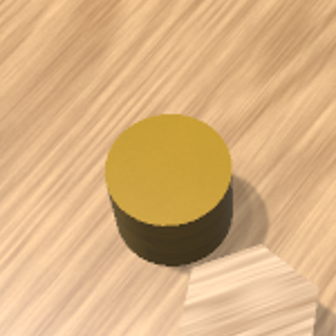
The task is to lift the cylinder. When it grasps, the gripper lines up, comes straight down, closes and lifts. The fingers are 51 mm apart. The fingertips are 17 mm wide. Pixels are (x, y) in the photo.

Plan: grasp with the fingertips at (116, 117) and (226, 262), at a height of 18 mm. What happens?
It's held firmly, and lifts cleanly.
